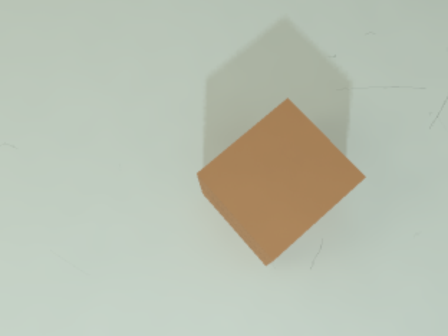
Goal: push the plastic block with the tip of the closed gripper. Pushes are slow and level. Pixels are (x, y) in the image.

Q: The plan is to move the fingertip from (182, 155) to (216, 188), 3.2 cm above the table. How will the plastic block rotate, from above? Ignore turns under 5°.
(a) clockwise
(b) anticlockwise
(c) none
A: b
